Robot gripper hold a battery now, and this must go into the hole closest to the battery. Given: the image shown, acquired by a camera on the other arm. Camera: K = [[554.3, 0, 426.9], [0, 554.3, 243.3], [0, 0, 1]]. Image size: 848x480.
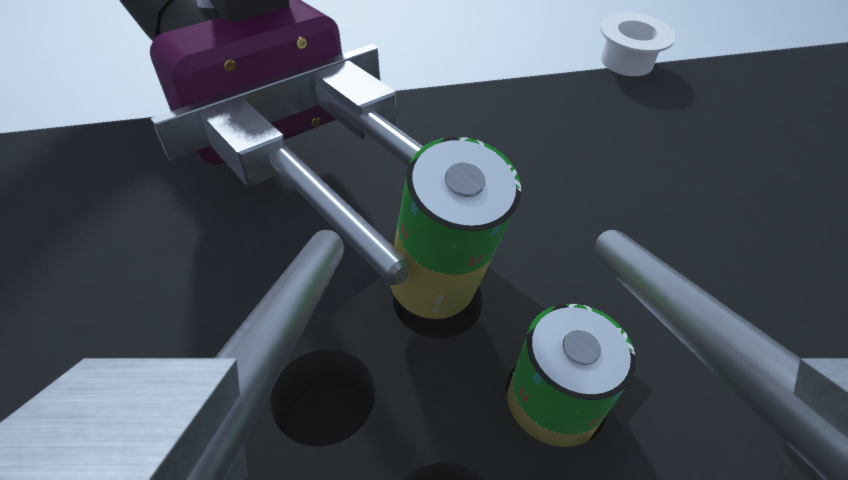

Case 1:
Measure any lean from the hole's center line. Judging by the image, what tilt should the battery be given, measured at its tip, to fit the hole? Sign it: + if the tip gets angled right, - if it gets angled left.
6.3°
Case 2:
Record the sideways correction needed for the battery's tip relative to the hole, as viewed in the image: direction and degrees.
Right, 6.3°
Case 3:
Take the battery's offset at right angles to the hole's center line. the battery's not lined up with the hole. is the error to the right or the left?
to the left
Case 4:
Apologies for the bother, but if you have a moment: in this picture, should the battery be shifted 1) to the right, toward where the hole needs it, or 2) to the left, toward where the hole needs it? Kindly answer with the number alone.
1
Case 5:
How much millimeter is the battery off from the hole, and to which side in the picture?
2.7 mm to the left
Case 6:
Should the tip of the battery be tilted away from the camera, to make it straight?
No
